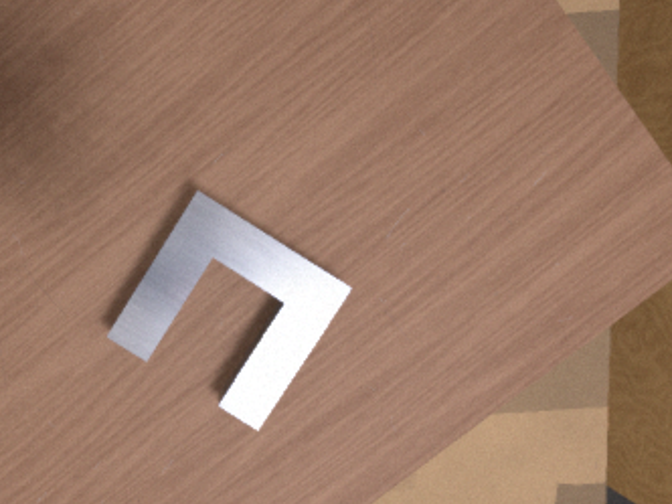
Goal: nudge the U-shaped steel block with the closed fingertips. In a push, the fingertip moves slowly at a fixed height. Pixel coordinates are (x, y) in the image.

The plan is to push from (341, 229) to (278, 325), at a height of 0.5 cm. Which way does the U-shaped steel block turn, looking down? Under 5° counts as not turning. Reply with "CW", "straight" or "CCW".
CW
